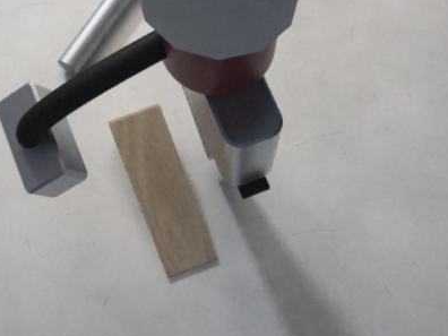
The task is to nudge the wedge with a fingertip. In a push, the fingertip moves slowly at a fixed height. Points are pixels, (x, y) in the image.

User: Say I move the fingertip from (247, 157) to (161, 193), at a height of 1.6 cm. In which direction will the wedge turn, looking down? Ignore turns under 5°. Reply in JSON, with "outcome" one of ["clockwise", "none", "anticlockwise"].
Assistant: {"outcome": "clockwise"}

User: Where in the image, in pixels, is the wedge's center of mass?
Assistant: (156, 174)

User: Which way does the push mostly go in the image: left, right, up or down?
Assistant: left
